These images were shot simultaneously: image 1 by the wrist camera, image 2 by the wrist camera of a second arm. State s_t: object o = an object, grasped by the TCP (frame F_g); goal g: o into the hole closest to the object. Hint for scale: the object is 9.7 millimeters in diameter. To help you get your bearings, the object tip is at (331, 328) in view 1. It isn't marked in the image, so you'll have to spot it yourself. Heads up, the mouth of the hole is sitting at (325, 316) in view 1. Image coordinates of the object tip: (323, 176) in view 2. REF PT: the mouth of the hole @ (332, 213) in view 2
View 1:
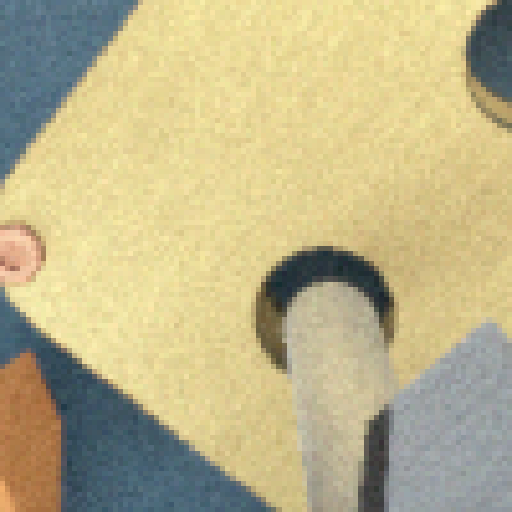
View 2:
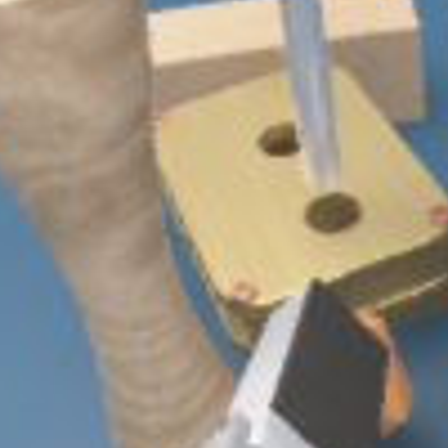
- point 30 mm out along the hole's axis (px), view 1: (309, 400)
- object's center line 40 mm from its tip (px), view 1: (354, 431)
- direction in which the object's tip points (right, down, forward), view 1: [-0.09, -0.29, 0.95]
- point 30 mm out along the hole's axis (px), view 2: (318, 120)
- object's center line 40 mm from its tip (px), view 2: (303, 33)
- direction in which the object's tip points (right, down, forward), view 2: [0.05, 0.80, 0.60]
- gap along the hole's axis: 10.8 mm
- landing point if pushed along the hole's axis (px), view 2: (328, 208)
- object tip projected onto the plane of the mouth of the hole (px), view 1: (335, 300)
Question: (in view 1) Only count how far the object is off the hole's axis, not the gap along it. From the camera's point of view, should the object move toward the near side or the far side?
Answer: Toward the far side.
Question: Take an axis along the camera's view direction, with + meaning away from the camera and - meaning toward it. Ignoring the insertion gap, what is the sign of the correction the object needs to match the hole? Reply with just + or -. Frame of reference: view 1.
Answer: +
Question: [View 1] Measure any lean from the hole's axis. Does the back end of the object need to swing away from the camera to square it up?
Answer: Yes
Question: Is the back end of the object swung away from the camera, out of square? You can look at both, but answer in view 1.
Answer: No
